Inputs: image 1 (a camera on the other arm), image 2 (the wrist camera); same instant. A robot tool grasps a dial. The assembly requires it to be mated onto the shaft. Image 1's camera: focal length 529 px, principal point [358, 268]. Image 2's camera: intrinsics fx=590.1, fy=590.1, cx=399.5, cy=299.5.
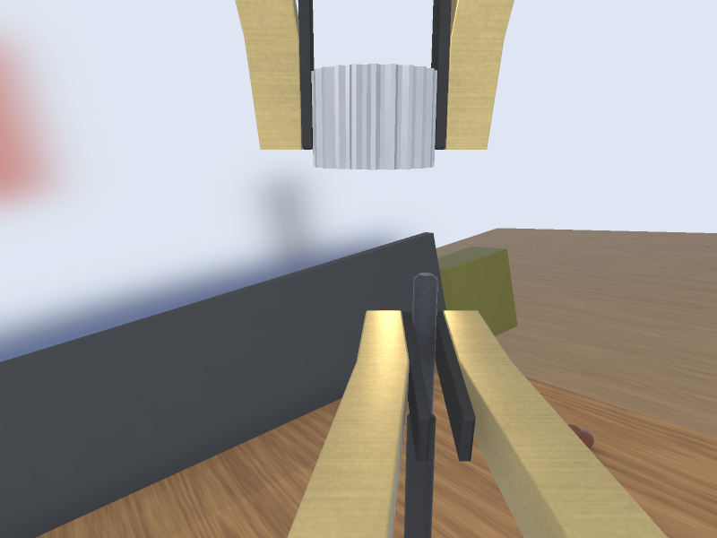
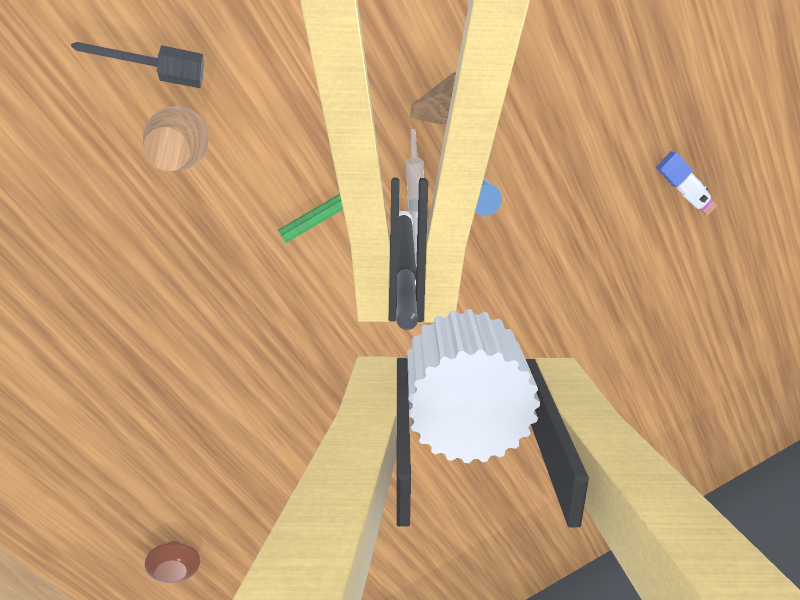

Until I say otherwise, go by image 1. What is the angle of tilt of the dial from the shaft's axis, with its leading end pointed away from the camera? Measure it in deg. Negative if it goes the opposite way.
0
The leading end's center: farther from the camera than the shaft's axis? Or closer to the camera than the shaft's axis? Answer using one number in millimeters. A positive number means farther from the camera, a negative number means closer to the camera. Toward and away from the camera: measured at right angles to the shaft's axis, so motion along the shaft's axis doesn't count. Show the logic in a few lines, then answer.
Image 1: leading end at [373, 166], shaft at [425, 274]
Image 2: leading end at [463, 362], shaft at [407, 322]
Let g be the gap along the axis, d the offset away from image 1's camera, and s the offset to the right in image 1
s ≈ -10.9 mm
In image 1 it looks 20.6 mm out along the axis: 0.97 g + 0.25 d + 0.01 s = 20.6
In image 2 it looks 8.4 mm out along the axis: 0.41 g + 0.9 d - 0.13 s = 8.4
Solving: g = 21.9 mm, d = -2.2 mm
Final answer: -2.2
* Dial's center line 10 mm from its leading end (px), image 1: [373, 112]
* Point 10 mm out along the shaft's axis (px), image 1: [427, 226]
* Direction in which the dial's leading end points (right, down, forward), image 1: [0.00, 0.97, 0.24]
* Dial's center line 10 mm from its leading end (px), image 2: [468, 387]
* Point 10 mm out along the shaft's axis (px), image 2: [407, 341]
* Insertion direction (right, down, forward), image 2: [0.00, -0.38, 0.93]
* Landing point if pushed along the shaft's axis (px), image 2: [453, 317]
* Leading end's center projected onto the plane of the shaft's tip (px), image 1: [372, 276]
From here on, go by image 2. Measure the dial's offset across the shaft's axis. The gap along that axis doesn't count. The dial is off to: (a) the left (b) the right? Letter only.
b
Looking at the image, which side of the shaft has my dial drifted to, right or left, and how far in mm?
Right, 11.1 mm
